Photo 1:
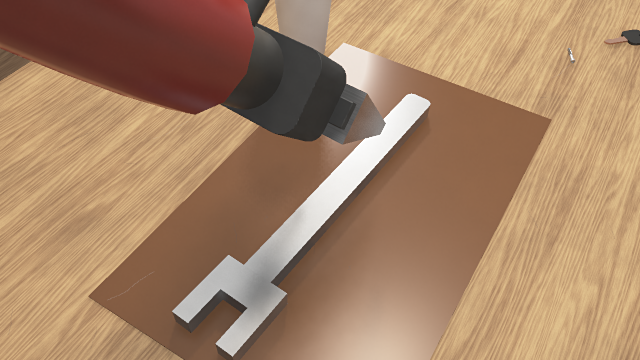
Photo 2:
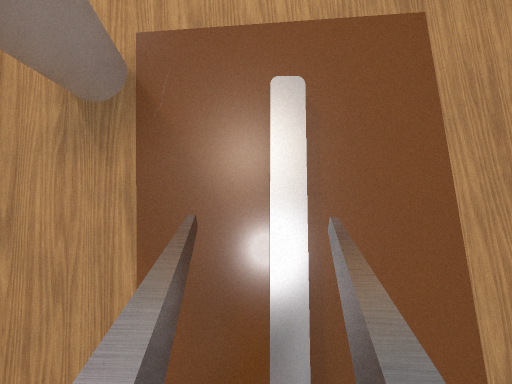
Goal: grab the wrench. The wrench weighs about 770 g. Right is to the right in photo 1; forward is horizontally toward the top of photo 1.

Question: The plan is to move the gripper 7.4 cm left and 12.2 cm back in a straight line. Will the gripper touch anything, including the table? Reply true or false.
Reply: false
